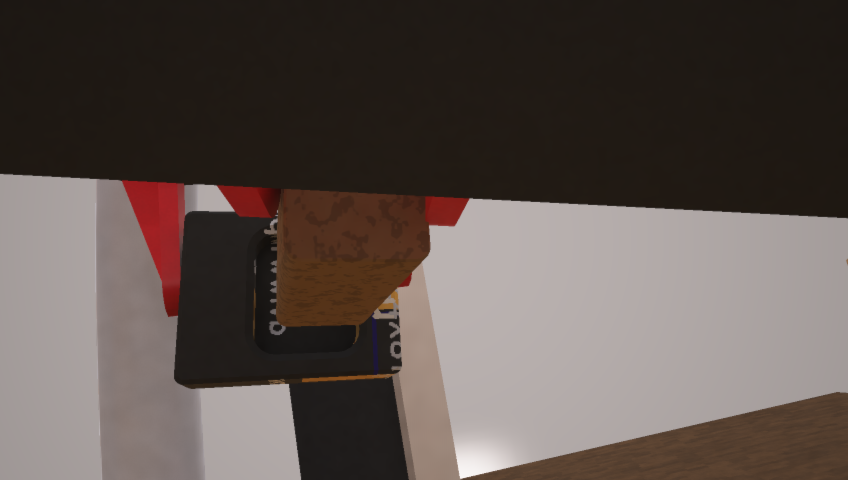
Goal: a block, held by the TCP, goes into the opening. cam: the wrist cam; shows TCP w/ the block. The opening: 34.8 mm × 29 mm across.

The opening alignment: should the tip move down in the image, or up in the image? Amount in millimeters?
Up, 0.4 mm

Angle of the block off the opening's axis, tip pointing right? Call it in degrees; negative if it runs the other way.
-2

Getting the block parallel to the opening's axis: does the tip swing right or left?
Right

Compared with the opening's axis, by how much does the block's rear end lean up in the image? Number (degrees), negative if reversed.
-1

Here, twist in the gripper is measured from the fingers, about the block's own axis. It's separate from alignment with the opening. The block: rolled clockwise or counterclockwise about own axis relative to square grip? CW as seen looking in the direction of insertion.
Counterclockwise
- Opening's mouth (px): (307, 289)
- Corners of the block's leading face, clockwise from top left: (277, 216), (363, 218), (367, 324), (275, 327)
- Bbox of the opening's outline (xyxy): [251, 230, 360, 354]
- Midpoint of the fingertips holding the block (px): (352, 191)
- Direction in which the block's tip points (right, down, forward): [-0.26, 0.30, 0.92]

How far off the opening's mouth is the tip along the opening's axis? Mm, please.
Hard to tell from nearly end-on: roughly 9 to 26 mm. A side view would settle it.
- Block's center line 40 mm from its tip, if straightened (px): (335, 210)
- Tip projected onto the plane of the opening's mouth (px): (317, 291)
